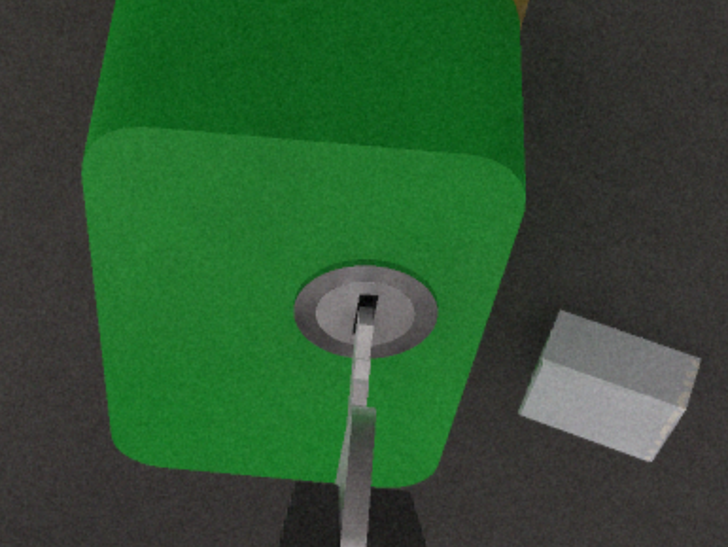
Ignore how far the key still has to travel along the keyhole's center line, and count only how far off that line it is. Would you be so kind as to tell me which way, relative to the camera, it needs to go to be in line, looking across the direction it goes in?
Away from the camera

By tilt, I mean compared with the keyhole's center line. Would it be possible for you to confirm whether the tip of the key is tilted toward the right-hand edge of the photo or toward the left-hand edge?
It is tilted toward the right-hand edge.
